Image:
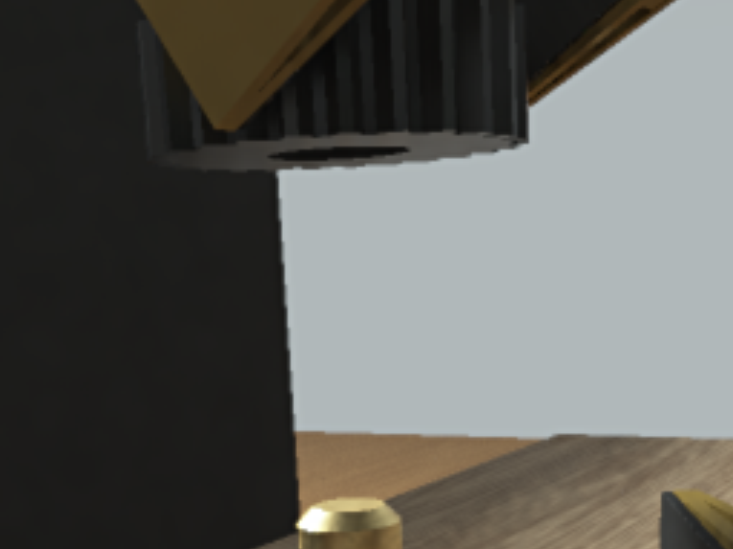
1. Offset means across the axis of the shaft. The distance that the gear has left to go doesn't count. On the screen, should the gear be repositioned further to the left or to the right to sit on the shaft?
It should be repositioned further to the left.

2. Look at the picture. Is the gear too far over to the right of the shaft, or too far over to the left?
right
